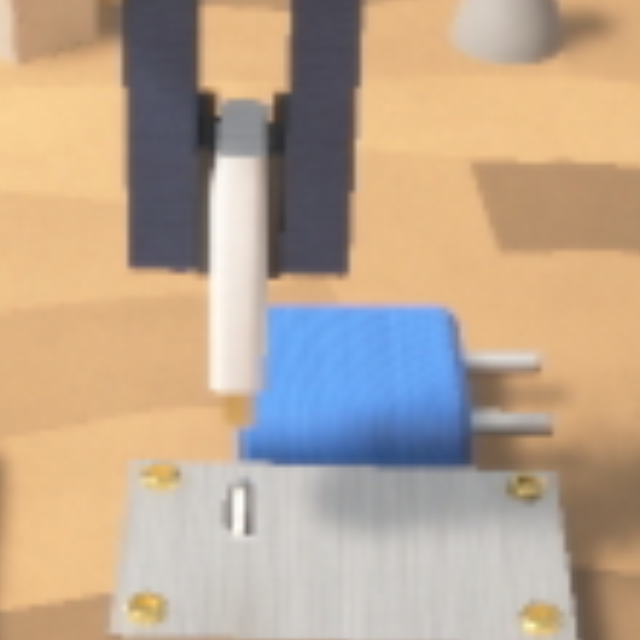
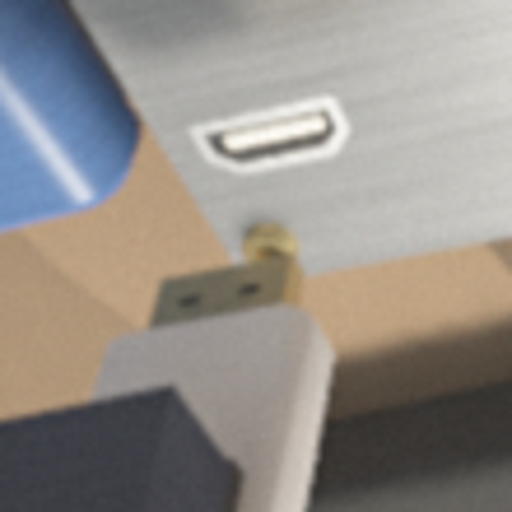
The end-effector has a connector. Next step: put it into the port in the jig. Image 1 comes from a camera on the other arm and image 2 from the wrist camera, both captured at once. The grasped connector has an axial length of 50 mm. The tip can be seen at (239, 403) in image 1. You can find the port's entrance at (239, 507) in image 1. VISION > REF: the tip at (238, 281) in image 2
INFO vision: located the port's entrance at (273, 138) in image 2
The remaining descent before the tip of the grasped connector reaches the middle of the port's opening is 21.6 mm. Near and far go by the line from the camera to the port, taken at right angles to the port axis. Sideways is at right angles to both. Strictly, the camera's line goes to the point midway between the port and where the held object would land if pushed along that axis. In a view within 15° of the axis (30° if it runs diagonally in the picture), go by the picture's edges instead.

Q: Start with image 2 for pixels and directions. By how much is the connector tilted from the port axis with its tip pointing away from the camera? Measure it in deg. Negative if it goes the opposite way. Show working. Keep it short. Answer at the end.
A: Tip at (238, 281)
10 mm back along its center line: (219, 355)
If it were straight, that would be at (219, 355)
The difference has a component of 0.1 px closer to the camera
At about 7.16 px/mm, that's 0.1 / 7.16 = 0.0 mm
Its tail end leans asin(0.0 / 10) = 0° that way
So: 0
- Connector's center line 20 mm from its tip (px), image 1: (240, 299)
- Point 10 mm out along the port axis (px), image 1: (239, 460)
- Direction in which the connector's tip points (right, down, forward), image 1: [-0.04, 0.79, 0.61]
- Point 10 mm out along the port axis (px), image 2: (258, 201)
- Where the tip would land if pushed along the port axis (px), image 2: (273, 138)
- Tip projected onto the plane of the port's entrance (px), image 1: (239, 507)
